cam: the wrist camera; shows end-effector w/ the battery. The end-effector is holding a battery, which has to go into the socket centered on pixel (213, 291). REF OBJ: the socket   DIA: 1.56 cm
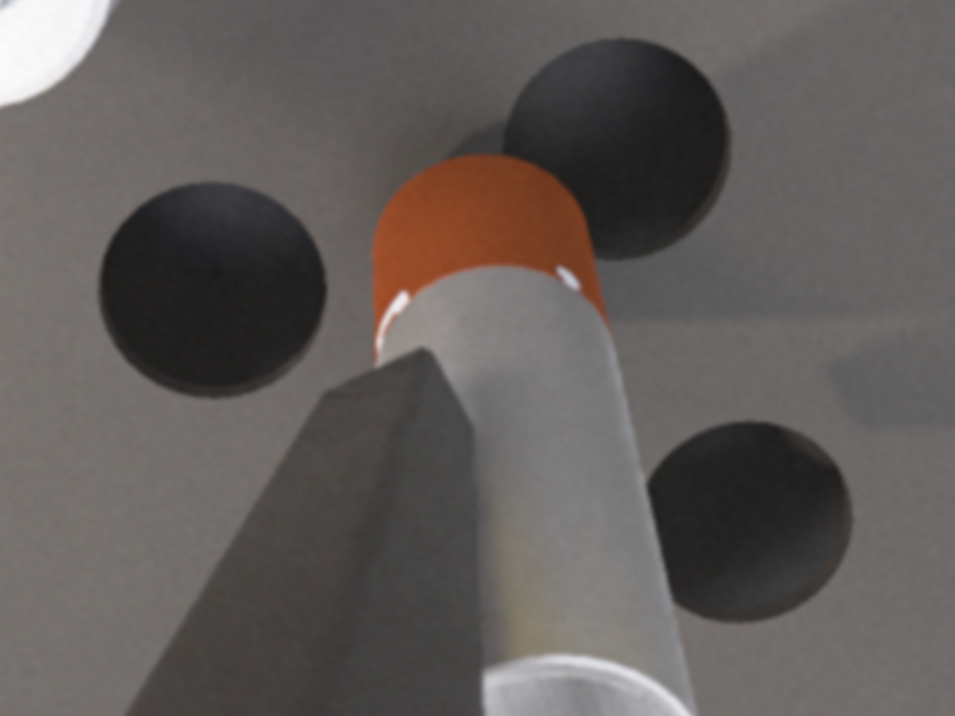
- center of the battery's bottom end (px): (480, 249)
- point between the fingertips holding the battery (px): (492, 572)
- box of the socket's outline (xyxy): [98, 181, 327, 398]
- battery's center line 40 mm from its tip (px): (530, 643)
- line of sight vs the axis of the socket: 19°
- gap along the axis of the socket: 4.0 mm
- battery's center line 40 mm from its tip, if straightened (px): (532, 502)
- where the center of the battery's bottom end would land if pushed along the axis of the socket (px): (477, 231)
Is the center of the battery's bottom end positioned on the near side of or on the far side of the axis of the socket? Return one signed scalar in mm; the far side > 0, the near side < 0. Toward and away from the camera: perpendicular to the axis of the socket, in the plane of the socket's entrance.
-4.4
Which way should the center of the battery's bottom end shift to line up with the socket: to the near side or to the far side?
far side
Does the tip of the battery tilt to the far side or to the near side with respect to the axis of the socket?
near side
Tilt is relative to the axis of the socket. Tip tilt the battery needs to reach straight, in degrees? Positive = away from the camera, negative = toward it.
+11°
